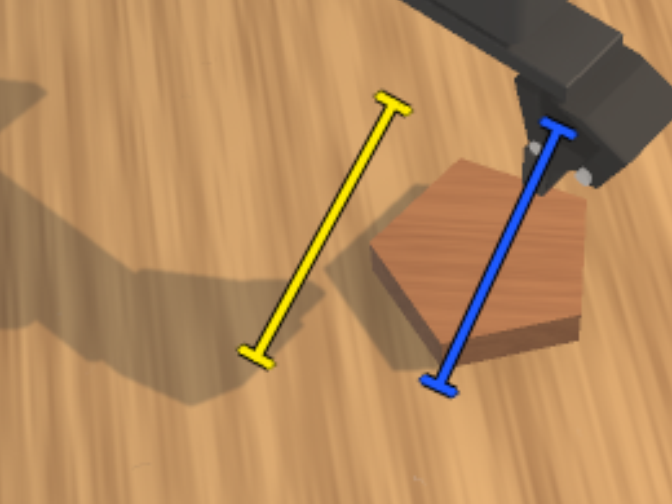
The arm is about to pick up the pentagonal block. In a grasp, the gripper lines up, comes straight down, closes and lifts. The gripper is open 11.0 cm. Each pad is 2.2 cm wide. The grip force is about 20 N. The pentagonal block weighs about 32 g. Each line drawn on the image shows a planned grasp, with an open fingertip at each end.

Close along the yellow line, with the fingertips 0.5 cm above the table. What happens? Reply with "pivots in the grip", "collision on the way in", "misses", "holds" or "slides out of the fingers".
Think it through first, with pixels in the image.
Open fingertips: (256, 356) and (393, 103)
Way in: clear.
Between the pads: nothing. They close 0.8 cm to the side of it.
Answer: misses
